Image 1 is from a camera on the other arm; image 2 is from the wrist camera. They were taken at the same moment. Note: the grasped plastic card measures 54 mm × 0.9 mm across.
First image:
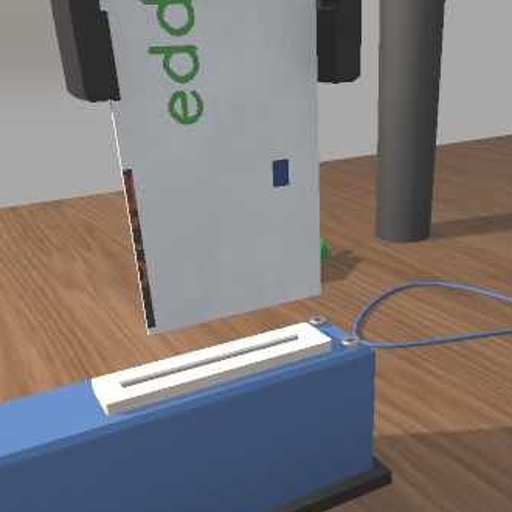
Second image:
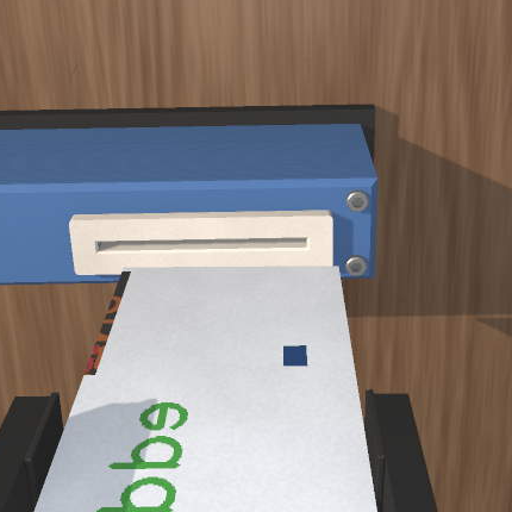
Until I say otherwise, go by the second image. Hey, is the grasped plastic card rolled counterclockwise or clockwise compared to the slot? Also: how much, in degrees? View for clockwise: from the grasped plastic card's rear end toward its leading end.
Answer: 1° clockwise
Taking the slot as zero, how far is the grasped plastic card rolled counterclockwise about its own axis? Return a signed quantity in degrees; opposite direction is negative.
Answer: -1
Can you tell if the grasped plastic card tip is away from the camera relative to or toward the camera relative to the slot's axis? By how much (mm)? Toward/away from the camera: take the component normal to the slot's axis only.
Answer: 1 mm toward
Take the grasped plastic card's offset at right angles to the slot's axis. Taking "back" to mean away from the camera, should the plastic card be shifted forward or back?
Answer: back
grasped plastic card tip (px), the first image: (239, 313)
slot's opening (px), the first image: (216, 358)
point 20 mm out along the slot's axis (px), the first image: (210, 294)
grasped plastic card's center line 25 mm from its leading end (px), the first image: (232, 227)
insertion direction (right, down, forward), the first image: [0.04, 0.88, 0.48]
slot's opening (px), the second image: (202, 245)
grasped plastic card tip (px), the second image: (231, 267)
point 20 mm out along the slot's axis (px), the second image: (195, 284)
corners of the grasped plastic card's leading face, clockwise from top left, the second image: (129, 266), (333, 265), (333, 268), (129, 270)
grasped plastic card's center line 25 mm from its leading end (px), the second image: (225, 323)
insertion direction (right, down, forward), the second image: [-0.01, -0.36, 0.93]
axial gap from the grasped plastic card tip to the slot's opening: 12 mm
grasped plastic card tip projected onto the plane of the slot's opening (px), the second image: (233, 245)
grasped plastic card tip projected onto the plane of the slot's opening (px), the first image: (242, 351)
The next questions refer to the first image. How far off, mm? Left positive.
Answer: -8 mm
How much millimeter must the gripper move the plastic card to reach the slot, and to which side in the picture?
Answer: 8 mm to the left
